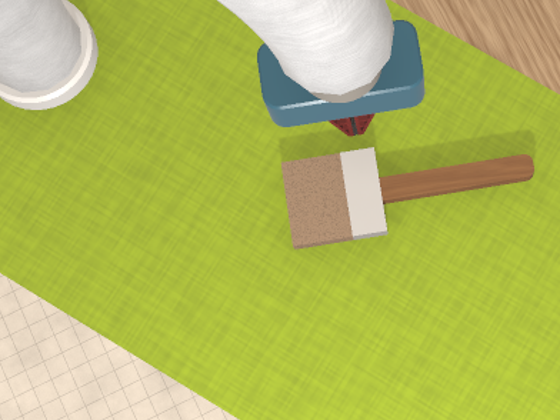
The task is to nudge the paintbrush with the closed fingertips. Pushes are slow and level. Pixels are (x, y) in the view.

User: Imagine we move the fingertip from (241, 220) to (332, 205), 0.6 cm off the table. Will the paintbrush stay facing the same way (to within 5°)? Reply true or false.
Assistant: true
